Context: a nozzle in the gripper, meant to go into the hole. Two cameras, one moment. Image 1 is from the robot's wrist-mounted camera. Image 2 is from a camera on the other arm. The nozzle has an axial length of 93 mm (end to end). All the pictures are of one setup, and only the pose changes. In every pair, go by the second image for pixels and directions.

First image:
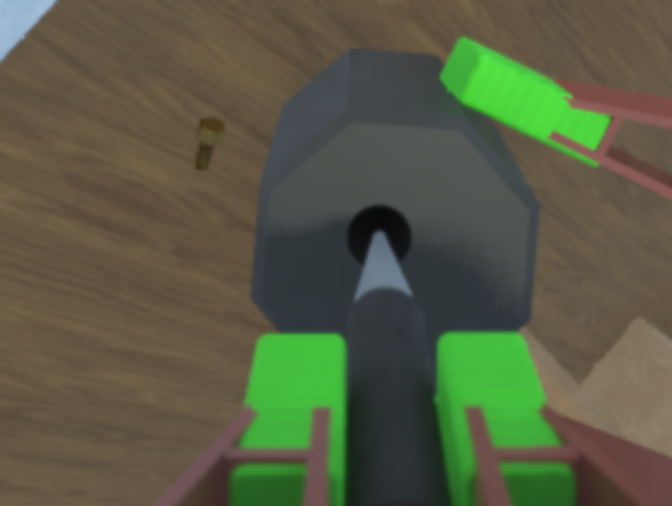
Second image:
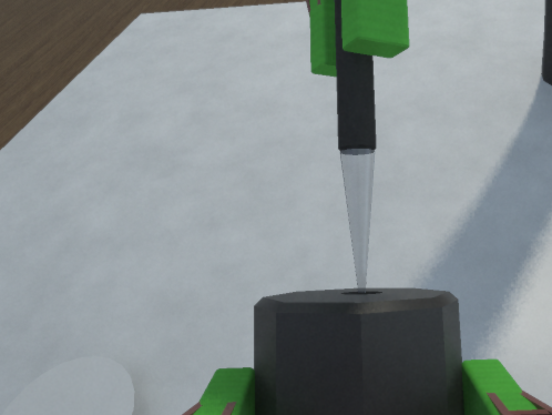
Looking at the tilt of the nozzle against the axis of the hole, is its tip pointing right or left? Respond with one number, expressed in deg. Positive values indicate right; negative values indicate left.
0
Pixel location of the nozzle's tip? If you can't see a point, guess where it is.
[361, 292]
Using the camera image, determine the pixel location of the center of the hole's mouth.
[361, 292]
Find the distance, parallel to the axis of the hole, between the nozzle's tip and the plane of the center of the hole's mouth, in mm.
0.2 mm

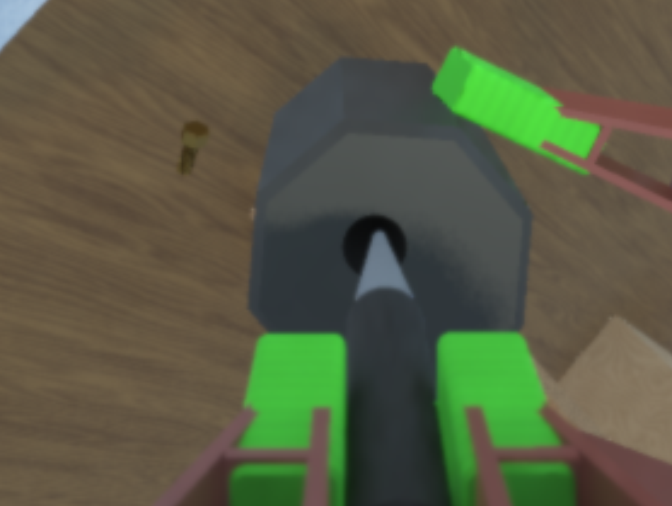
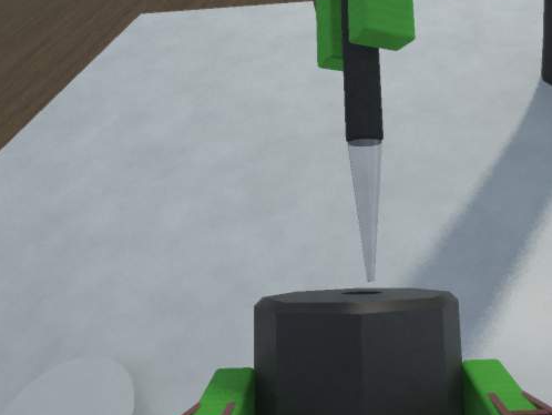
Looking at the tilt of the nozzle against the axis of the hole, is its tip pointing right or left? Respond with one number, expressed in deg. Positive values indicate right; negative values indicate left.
1
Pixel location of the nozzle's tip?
[370, 281]
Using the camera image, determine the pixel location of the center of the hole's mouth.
[361, 292]
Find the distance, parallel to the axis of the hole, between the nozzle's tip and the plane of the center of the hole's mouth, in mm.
2.8 mm

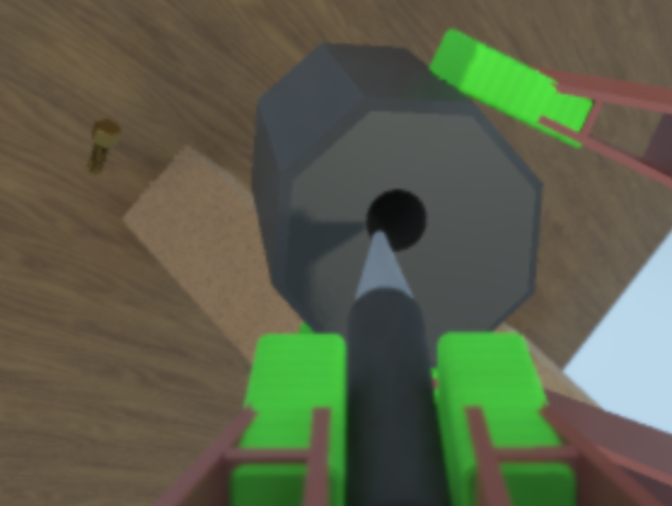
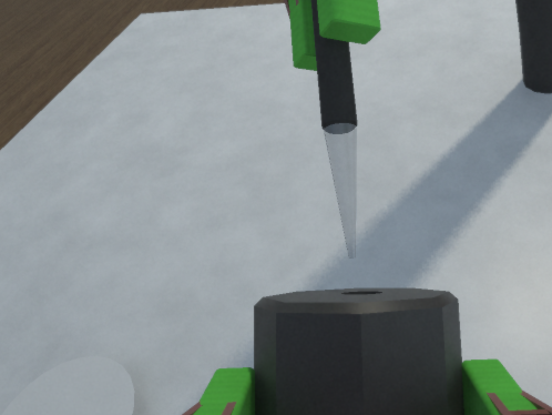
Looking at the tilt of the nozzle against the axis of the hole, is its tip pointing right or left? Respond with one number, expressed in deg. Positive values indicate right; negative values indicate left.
4
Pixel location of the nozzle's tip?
[352, 257]
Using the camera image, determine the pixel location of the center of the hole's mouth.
[361, 292]
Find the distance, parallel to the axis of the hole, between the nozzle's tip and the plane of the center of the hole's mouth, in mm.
8.9 mm
